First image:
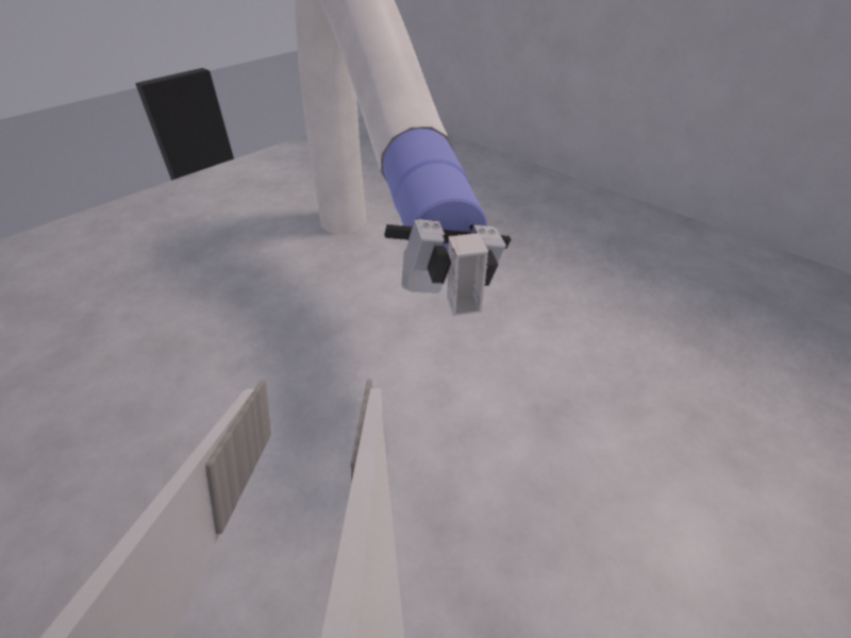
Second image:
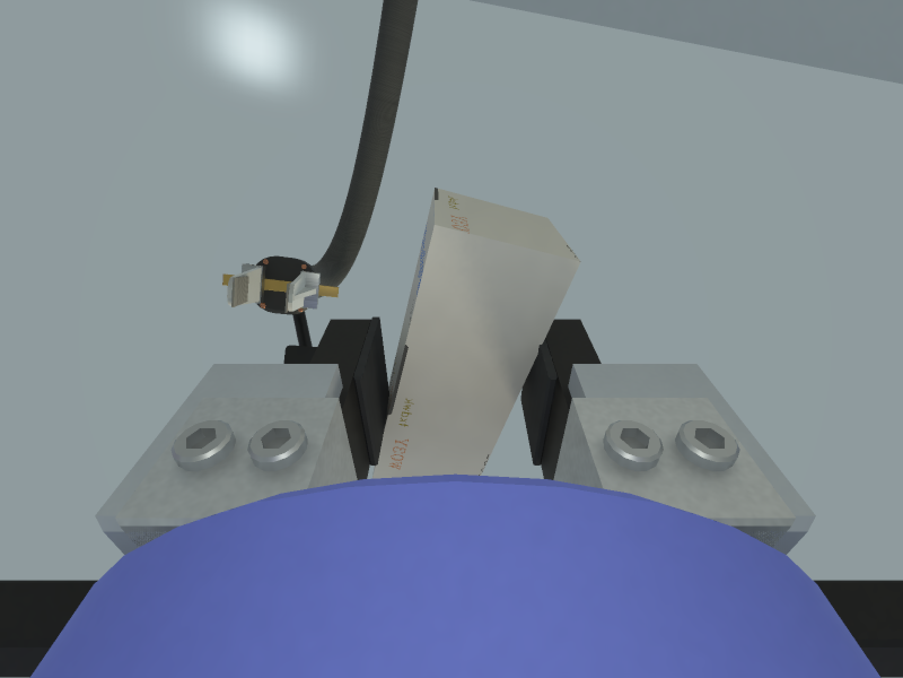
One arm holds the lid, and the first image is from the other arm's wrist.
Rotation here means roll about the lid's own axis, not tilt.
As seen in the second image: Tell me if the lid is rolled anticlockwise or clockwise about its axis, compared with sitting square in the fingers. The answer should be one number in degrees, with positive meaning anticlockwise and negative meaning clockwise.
-15

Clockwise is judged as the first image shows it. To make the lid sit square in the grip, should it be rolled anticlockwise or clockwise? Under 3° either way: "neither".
clockwise

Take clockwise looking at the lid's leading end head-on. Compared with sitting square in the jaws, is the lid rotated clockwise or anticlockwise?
anticlockwise

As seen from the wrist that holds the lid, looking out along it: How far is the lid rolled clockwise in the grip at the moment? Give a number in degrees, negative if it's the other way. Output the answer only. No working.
15
